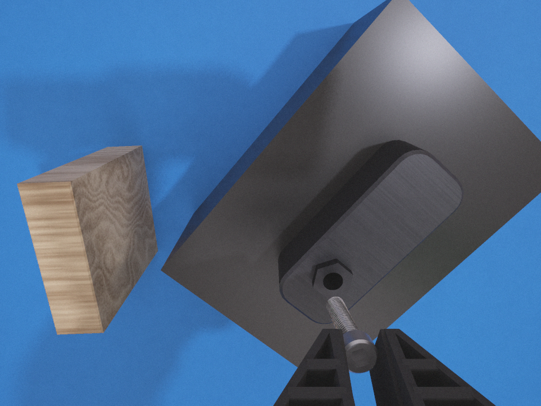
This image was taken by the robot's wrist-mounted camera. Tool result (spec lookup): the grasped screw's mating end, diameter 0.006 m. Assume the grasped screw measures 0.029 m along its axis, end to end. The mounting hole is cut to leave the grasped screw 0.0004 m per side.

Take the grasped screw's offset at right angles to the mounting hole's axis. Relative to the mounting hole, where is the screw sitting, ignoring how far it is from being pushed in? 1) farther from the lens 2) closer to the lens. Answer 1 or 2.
1
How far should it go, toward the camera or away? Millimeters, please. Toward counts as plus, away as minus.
+4.4 mm
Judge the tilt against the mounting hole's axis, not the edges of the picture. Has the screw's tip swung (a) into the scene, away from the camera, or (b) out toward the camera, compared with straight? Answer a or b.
a
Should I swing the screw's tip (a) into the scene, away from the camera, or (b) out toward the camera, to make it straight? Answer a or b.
b
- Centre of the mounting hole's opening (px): (333, 281)
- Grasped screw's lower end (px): (334, 304)
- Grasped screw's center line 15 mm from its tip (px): (346, 328)
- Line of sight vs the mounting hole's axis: 31.6°
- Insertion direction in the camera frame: [0.00, -0.31, 0.95]
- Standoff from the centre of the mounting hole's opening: 6.5 mm
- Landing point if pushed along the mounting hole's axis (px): (331, 293)
